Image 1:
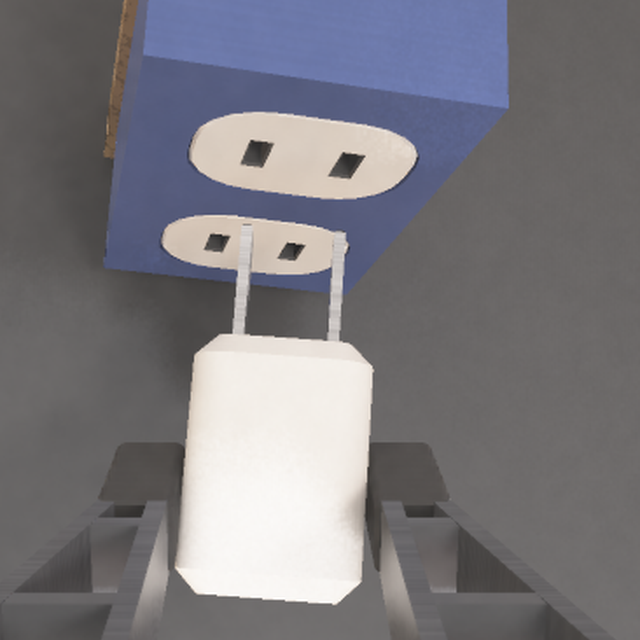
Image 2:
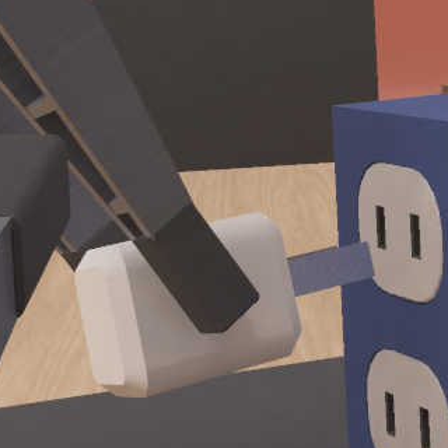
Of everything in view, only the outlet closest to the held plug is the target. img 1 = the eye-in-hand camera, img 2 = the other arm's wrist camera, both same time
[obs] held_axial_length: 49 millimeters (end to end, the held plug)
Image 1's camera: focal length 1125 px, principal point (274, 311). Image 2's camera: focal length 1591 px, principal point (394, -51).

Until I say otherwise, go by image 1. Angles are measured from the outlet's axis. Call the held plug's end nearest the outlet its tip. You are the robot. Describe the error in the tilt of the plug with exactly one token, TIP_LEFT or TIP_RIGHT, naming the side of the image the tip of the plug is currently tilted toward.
TIP_RIGHT

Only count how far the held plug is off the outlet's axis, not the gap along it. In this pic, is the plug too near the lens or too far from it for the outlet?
Too far

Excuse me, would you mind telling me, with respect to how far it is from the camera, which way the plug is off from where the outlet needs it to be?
Too far from the camera

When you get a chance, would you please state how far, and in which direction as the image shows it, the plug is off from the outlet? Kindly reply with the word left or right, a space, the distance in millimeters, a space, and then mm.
left 0.7 mm

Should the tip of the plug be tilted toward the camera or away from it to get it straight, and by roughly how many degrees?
Away from the camera, 4.6°

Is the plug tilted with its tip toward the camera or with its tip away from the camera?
It's tilted 4.6° with its tip toward the camera.

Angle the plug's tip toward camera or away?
away
